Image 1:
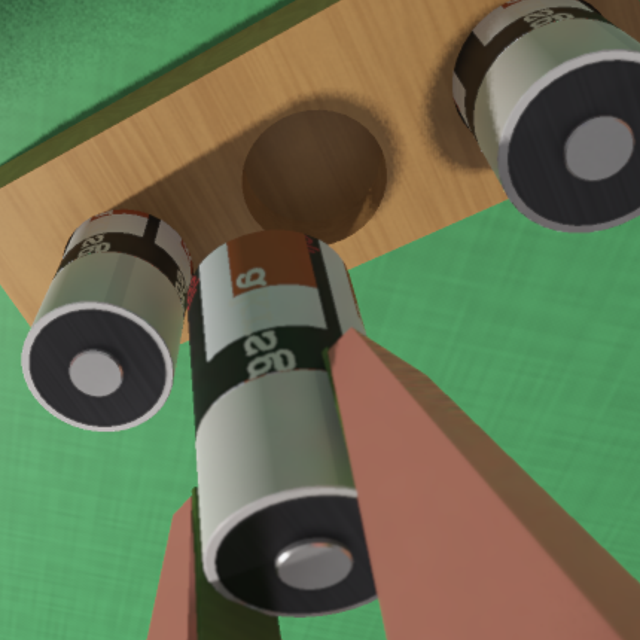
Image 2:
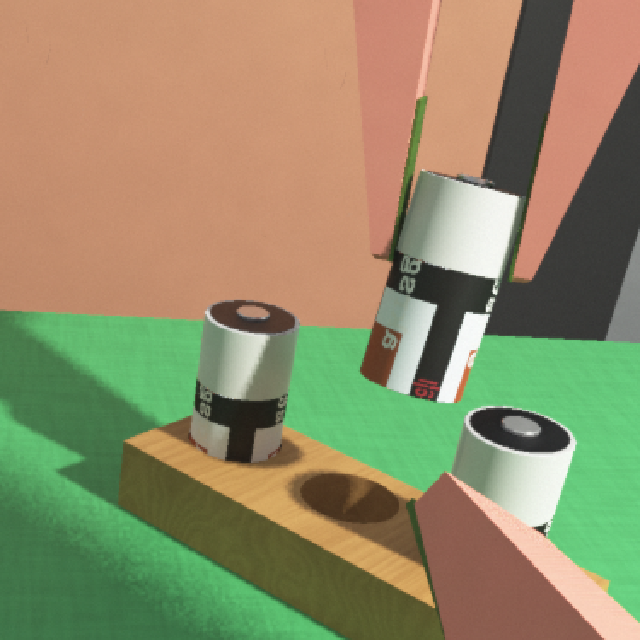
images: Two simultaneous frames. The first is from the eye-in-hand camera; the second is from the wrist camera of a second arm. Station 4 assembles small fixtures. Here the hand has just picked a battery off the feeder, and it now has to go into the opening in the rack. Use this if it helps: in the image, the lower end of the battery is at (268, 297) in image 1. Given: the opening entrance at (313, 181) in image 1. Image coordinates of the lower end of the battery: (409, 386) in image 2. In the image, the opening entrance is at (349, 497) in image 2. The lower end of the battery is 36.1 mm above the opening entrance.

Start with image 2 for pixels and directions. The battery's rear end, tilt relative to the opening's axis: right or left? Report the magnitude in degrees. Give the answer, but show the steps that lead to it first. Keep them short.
Tip at (409, 386)
50 mm back along its center line: (474, 183)
If it were straight, that would be at (454, 184)
The difference has a component of 20.2 px right
At about 4.4 px/mm, that's 20.2 / 4.4 = 4.6 mm
Its rear end leans asin(4.6 / 50) = 5° that way, so its tip points left
Answer: Right, 5°

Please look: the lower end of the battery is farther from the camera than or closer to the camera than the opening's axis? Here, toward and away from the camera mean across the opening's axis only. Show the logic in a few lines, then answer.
Image 2: tip at (409, 386), opening at (349, 497)
Image 1: tip at (268, 297), opening at (313, 181)
Let g be the gap along the axis, d the offset away from image 2's camera, and s the offset to the right in image 2
s ≈ 8.9 mm
In image 2 it looks 30.1 mm out along the axis: 0.88 g + 0.47 d - 0.01 s = 30.1
In image 1 it looks -8.6 mm across the axis (right is positive): 0.77 d - 0.64 s = -8.6
Solving: g = 36.3 mm, d = -3.8 mm
Answer: Closer

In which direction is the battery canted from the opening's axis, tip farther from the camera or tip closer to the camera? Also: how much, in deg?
Closer, 11°

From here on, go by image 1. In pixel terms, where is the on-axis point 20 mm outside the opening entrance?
(317, 224)

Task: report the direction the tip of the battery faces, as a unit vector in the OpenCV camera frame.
[-0.02, -0.68, 0.73]

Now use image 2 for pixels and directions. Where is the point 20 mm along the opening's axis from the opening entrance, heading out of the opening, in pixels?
(363, 431)

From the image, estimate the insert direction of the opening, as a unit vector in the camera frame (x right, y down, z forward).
[-0.11, 0.85, 0.52]

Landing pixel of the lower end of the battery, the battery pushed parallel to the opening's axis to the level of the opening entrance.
(381, 511)

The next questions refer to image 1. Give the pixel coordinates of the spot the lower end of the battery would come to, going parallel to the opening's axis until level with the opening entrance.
(270, 208)
